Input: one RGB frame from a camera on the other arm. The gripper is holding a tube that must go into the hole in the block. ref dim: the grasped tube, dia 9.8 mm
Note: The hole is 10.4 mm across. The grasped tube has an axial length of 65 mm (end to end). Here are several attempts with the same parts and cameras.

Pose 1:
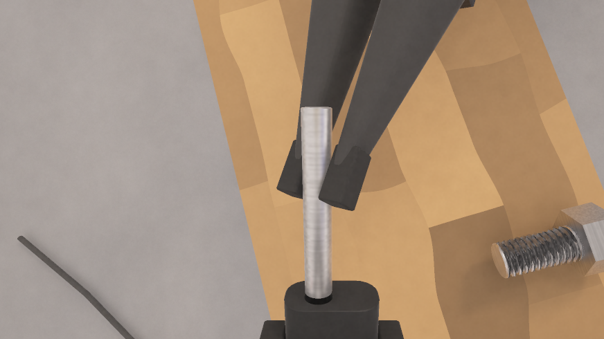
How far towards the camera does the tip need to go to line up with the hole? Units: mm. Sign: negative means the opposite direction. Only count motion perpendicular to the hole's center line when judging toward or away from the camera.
0.0
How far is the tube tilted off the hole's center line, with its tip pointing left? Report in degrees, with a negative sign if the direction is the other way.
0
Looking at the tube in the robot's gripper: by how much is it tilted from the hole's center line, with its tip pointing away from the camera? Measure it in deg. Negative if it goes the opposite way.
0

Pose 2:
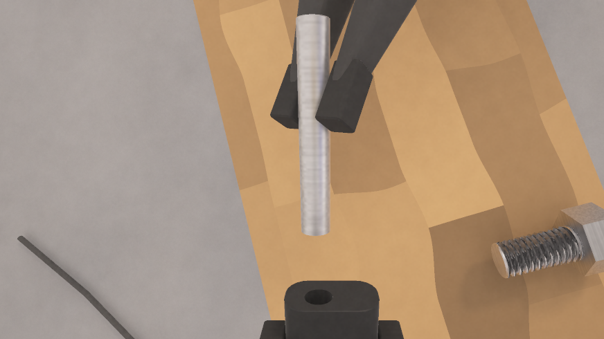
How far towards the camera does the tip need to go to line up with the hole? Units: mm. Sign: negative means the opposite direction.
-2.8
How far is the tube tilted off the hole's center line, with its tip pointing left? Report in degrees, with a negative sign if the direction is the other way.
0
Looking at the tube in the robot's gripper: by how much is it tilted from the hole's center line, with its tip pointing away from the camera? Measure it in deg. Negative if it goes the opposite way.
0

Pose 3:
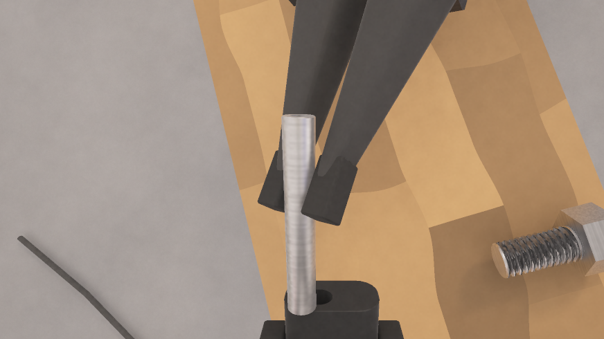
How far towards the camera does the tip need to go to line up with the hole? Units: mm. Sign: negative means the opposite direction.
-6.3
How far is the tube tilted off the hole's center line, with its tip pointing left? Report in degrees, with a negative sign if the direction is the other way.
+1
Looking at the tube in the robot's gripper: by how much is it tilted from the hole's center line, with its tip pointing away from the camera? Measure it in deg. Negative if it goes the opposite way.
+3

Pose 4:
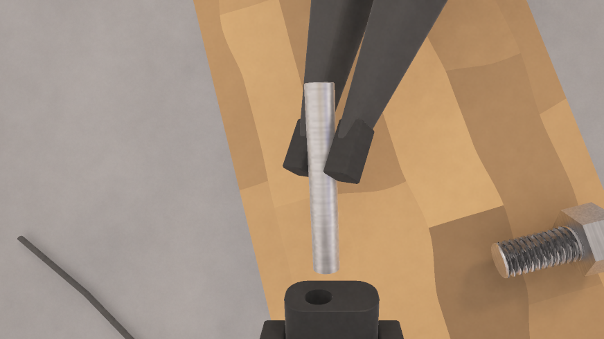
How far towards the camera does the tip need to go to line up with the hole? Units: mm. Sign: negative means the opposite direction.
+3.7
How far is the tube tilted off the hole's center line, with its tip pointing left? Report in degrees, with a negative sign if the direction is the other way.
-2
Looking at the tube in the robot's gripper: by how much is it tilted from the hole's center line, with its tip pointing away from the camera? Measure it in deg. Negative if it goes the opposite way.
-1

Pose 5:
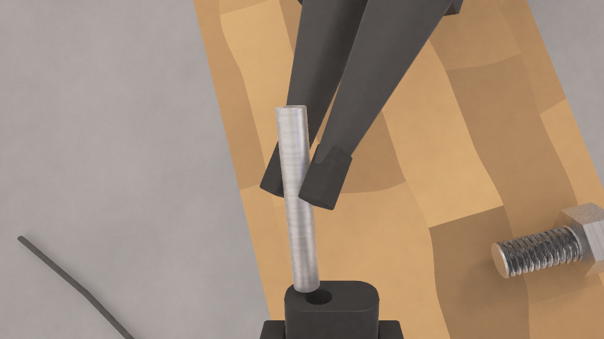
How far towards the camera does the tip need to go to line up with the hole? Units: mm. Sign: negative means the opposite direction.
+4.0
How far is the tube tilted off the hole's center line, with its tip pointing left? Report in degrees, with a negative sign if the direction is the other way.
-3
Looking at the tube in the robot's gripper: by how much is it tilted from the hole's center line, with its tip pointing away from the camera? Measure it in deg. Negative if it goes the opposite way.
+4

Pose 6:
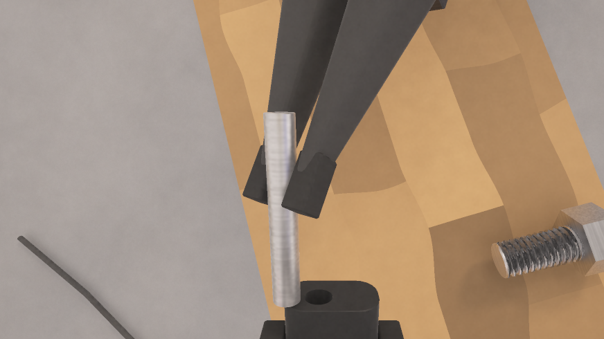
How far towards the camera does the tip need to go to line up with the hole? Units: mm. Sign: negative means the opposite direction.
-2.2
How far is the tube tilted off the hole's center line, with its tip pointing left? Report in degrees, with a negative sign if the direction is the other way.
0
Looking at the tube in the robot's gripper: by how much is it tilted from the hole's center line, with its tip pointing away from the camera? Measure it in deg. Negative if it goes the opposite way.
0

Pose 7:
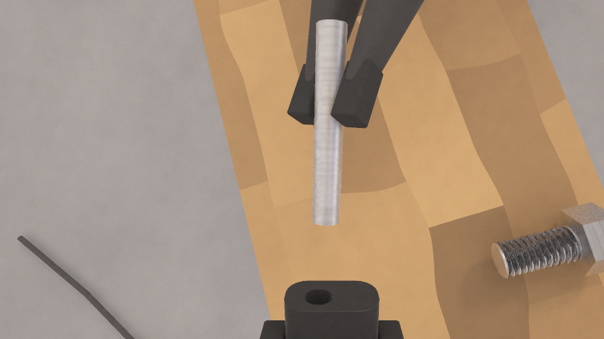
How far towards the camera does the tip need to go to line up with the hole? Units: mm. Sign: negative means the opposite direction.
+4.6
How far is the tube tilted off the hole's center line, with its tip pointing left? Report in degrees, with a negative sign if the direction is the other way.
+2
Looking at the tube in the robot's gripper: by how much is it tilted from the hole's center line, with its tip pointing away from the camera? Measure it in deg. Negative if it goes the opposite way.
-2

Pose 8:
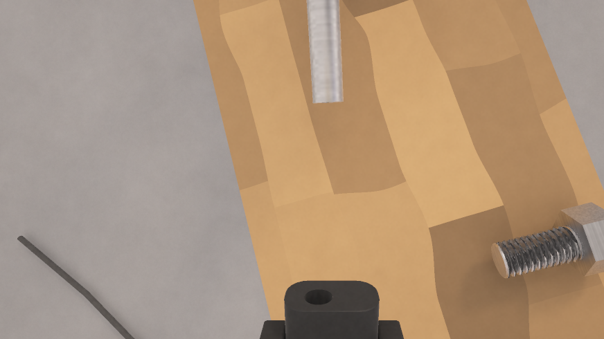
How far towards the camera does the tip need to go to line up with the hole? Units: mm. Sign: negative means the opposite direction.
+2.6
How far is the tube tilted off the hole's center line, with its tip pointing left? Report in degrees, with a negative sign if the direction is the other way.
-3
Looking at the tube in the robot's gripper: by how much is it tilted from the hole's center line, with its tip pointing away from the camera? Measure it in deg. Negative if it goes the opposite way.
-3
